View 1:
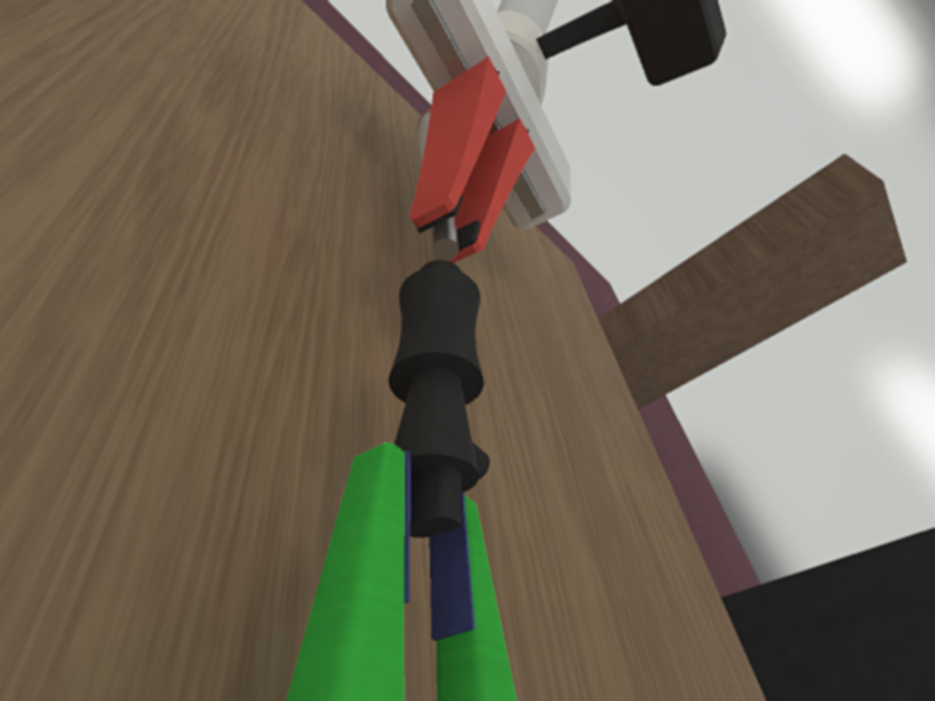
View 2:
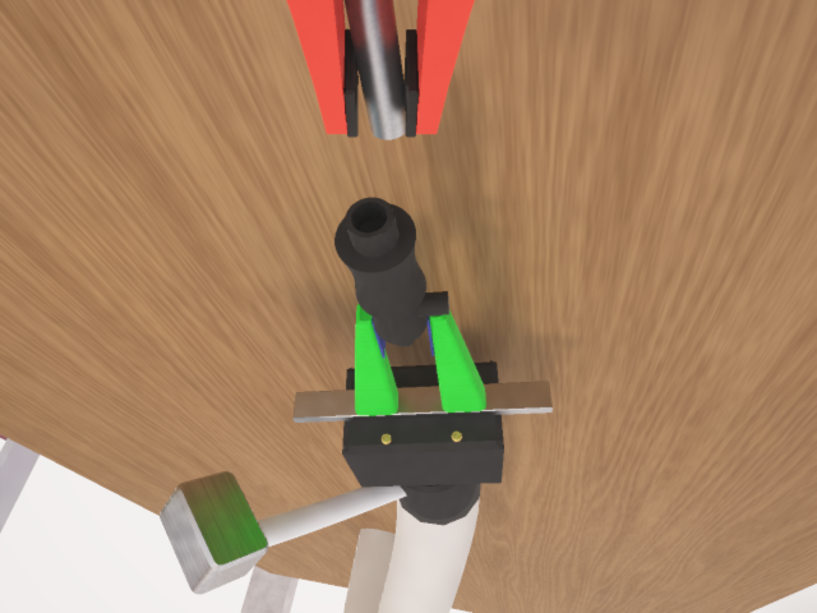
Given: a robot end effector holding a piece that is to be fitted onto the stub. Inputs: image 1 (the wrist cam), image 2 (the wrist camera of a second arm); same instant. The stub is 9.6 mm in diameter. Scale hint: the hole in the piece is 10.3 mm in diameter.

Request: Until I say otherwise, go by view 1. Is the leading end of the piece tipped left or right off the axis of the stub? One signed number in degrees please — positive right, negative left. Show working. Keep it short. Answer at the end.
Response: Leading end at (440, 276)
50 mm back along its center line: (435, 410)
If it were straight, that would be at (449, 401)
The difference has a component of 14.9 px left
At about 4.16 px/mm, that's 14.9 / 4.16 = 3.6 mm
Its tail end leans asin(3.6 / 50) = 4° that way, so its leading end points right
So: 4
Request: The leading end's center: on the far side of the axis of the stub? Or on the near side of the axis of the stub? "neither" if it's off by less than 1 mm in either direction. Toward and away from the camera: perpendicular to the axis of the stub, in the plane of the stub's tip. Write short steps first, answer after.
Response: View 1: leading end at (440, 276), stub at (445, 249)
View 2: leading end at (369, 217), stub at (389, 125)
Let g be the gap along the axis, d the offset away from view 1's camera, and s the offset to the right in view 1
s ≈ -2.4 mm
In view 1 it looks 8.1 mm out along the axis: 0.55 g + 0.84 d + 0.01 s = 8.1
In view 2 it looks 23.2 mm out along the axis: 0.75 g - 0.27 d + 0.61 s = 23.2
Solving: g = 29.4 mm, d = -9.6 mm
So: Near side
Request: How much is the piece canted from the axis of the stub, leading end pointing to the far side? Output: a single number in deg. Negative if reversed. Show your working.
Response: If it were straight, the piece would be seen about 36° from end-on
It's seen about 40° from end-on
Its tail end leans 40 - 36 = 4° to the far side, so its leading end points to the near side
So: -4
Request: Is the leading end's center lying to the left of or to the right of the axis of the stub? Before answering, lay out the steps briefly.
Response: Leading end at (440, 276), stub at (445, 249)
Gap along the axis ≈ 29.7 mm
Pushed straight on, it lands at (437, 226)
Its miss has a component of 6.7 px left
Scale that way ≈ 2.78 px/mm
Offset = 6.7 / 2.78 = 2.4 mm
So: Left
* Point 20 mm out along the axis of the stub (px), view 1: (448, 282)
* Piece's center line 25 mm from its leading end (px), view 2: (383, 262)
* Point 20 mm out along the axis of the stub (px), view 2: (399, 182)
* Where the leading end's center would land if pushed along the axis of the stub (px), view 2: (349, 137)
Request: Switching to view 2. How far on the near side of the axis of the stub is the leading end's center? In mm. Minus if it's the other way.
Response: 1.2
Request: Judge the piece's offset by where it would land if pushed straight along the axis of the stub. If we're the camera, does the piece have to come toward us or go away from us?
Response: away from us
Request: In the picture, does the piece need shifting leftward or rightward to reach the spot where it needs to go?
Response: It needs shifting rightward.
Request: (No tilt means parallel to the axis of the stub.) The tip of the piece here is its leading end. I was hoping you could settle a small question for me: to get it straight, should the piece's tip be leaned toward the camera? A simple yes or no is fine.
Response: No
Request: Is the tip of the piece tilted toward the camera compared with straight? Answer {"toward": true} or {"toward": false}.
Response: {"toward": true}
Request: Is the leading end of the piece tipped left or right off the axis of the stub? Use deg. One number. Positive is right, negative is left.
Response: -2
